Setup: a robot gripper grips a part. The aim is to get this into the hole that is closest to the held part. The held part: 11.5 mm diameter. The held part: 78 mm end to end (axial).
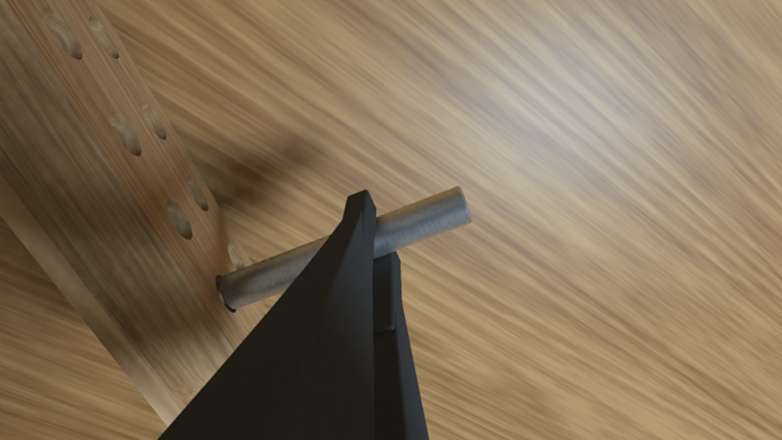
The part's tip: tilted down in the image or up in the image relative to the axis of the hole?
Up

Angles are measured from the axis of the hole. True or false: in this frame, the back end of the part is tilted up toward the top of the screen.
False

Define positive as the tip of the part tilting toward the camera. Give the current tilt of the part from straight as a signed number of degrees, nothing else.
-11

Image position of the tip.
(229, 292)

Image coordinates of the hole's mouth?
(226, 293)

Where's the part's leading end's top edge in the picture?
(224, 277)

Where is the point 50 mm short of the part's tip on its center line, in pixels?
(376, 237)

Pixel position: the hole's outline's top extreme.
(217, 274)

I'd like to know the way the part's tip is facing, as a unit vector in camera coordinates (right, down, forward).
[-0.92, 0.35, 0.16]

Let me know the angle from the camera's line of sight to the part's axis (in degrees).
61°

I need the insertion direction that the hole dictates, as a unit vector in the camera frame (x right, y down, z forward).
[-0.91, 0.41, -0.04]

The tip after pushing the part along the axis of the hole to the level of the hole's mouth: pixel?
(226, 293)

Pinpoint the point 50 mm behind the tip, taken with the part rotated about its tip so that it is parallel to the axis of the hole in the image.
(374, 226)
